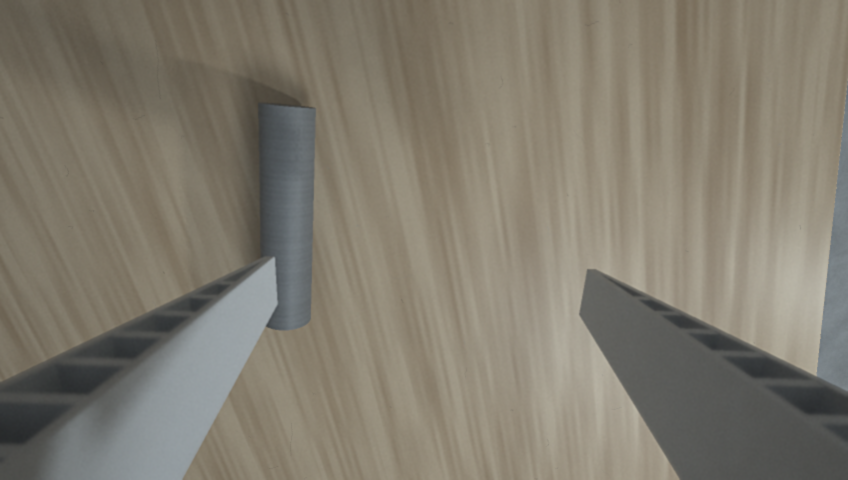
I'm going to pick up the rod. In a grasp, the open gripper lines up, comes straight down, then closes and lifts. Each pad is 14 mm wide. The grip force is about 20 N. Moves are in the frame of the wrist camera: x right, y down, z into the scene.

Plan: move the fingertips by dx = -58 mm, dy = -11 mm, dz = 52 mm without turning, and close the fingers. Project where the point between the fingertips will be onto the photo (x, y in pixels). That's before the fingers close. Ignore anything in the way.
(280, 244)

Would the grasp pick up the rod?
Yes

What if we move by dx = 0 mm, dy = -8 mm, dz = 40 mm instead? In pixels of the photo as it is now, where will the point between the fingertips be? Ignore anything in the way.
(429, 252)

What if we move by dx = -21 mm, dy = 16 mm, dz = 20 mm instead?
(362, 330)

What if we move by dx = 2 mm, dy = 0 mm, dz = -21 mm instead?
(440, 296)

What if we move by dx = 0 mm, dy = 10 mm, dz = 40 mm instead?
(429, 301)
